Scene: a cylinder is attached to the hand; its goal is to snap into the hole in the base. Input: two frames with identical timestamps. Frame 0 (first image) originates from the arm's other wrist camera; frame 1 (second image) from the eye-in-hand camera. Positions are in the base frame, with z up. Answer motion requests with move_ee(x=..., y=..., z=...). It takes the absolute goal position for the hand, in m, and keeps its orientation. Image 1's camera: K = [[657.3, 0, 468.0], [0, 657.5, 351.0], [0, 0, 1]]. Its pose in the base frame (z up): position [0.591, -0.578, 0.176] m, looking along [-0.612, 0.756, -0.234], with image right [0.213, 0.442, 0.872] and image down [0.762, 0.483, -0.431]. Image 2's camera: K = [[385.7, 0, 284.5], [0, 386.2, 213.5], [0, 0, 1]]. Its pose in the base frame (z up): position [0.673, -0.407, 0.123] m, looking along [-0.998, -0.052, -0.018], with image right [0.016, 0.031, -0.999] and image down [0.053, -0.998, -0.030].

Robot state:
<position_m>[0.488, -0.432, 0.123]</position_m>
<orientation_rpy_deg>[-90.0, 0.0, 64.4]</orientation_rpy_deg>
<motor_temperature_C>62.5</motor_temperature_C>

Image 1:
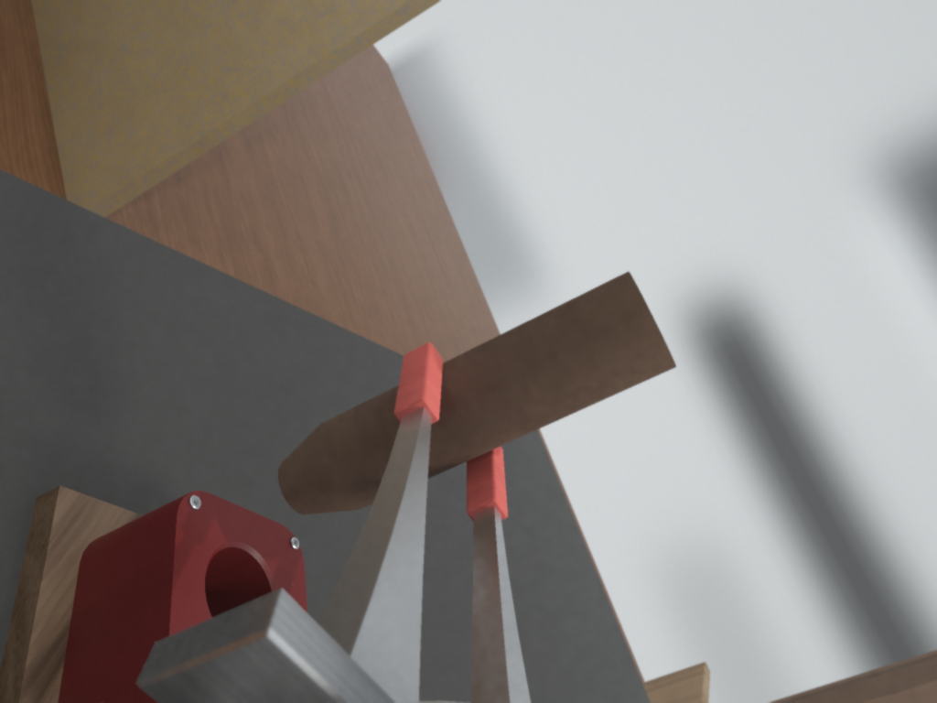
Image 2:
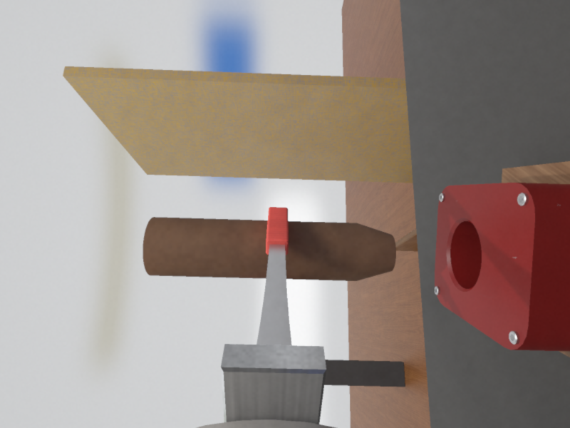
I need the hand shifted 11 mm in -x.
move_ee(x=0.477, y=-0.432, z=0.123)
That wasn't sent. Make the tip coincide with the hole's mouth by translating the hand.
move_ee(x=0.511, y=-0.429, z=0.100)
